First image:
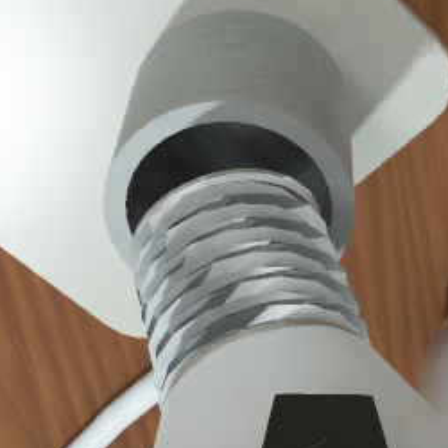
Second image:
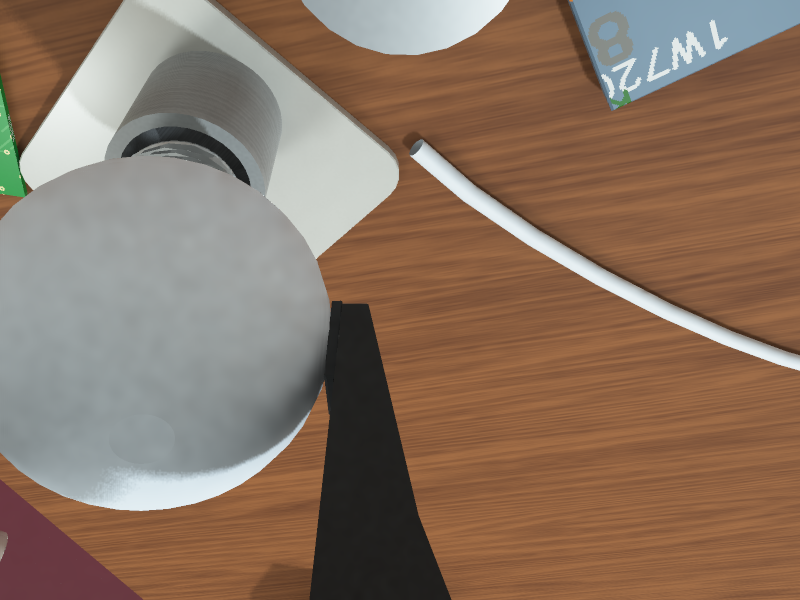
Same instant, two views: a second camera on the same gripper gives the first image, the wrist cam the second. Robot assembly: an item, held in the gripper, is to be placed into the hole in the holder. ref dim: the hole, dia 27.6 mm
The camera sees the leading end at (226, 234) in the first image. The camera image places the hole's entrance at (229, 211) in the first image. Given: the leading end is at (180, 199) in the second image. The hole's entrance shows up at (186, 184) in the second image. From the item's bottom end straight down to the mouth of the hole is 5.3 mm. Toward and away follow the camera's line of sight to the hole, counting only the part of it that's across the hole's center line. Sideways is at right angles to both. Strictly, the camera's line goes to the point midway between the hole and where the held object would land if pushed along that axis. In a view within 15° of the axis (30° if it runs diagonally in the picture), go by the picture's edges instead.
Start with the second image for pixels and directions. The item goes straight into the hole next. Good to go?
Not yet. Tilt the item's tail end 4.0° left and 20.2° away from the camera, pivoting on its leading end. Then slide it straight in.
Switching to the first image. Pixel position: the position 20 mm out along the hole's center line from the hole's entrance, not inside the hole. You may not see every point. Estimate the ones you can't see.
(219, 304)
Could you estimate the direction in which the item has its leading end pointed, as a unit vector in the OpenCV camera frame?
[-0.28, -0.65, 0.70]
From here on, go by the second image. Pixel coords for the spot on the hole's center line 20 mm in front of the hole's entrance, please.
(162, 243)
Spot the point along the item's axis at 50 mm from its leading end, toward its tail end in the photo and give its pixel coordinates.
(162, 313)
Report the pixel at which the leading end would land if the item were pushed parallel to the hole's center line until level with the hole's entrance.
(186, 184)
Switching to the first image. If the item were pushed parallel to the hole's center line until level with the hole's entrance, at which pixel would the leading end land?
(228, 211)
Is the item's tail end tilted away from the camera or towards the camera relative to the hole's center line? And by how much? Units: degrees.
away, 12.2°
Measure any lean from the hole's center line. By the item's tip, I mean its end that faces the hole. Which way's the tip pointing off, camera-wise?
Toward the camera.
